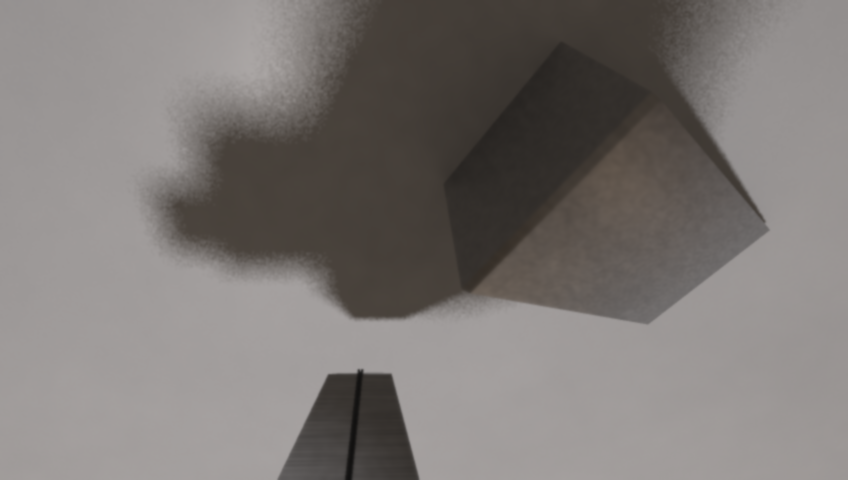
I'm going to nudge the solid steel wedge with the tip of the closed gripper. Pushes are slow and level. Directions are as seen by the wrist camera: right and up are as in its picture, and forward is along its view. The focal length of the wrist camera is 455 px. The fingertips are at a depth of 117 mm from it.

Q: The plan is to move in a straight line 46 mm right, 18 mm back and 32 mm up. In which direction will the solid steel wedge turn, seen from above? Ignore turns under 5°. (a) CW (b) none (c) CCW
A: b
